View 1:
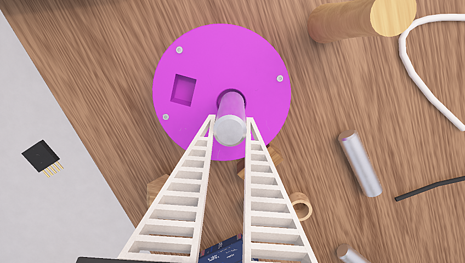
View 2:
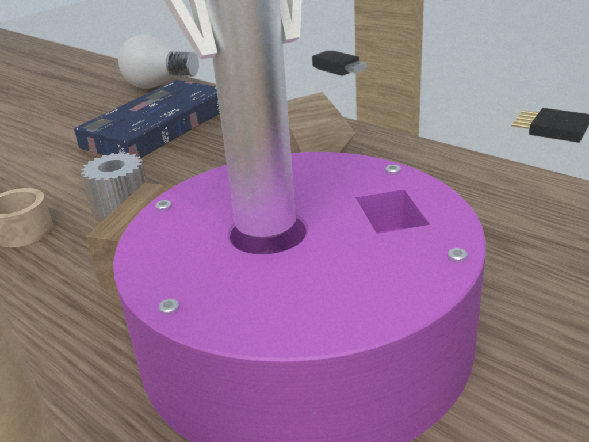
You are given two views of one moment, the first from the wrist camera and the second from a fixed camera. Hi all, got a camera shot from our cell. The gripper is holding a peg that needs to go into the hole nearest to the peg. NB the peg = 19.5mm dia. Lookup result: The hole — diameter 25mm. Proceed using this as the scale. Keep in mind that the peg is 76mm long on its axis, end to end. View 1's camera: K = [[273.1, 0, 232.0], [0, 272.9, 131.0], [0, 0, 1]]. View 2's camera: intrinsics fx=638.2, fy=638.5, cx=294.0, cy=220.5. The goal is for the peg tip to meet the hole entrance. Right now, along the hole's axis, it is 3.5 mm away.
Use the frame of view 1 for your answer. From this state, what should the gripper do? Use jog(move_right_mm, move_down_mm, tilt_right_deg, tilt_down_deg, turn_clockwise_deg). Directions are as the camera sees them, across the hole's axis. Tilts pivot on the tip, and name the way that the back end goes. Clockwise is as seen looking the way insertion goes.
jog(-1.1, 1.6, 0, 0, 0)
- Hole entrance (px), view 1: [231, 103]
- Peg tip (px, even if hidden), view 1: [232, 102]
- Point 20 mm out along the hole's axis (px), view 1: [230, 109]
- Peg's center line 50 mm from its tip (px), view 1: [230, 119]
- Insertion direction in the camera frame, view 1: [0.02, -0.32, 0.95]
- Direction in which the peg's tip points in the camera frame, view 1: [0.02, -0.32, 0.95]
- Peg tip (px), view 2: [265, 225]
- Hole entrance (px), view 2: [267, 231]
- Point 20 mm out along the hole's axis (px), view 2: [262, 176]
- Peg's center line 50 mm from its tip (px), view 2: [249, 73]
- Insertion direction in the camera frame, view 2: [0.07, 0.85, 0.52]
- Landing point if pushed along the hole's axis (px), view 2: [266, 234]
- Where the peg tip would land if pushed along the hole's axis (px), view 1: [232, 101]
